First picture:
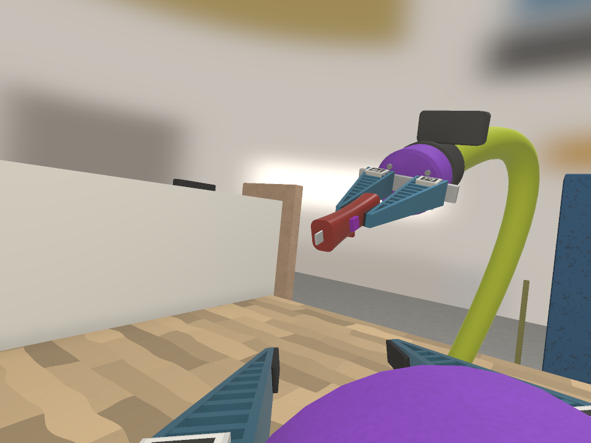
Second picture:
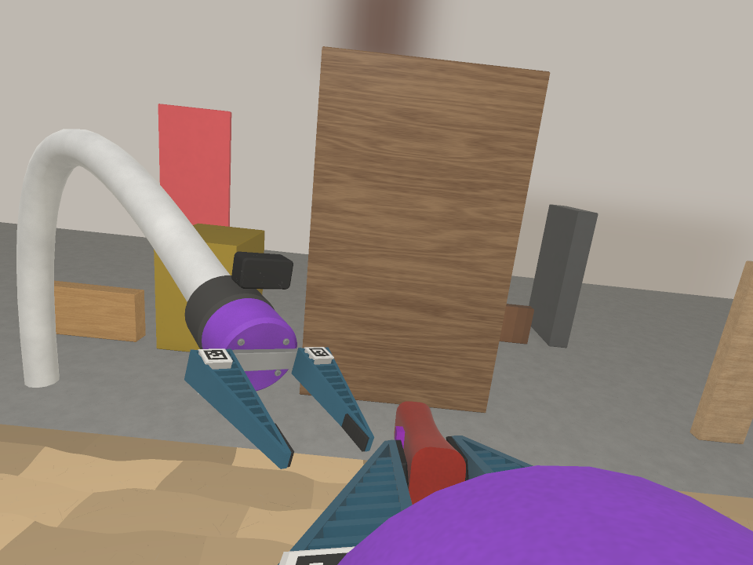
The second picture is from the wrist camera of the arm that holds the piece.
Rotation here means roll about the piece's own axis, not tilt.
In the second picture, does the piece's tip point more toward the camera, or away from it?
away
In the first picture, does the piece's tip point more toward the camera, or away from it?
toward
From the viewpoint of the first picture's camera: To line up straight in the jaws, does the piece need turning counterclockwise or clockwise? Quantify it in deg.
clockwise, 10°
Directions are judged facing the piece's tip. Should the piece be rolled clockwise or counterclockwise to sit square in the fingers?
clockwise
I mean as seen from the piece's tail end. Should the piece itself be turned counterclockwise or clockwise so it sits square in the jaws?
counterclockwise
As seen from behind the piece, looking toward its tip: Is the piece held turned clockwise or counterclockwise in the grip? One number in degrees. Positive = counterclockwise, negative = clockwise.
-10
